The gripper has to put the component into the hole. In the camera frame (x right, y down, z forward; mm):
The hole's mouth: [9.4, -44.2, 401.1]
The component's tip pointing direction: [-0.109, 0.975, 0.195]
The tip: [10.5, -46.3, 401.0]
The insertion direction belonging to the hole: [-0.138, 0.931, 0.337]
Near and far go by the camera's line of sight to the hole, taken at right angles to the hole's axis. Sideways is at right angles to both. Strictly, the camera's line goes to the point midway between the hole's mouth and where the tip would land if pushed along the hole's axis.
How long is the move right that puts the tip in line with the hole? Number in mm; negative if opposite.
-0.7

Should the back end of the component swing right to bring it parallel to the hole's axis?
yes

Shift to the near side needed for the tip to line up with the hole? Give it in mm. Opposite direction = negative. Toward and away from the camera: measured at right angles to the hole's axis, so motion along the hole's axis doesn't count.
0.7

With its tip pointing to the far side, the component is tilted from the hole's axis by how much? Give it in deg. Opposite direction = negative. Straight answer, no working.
-8.4
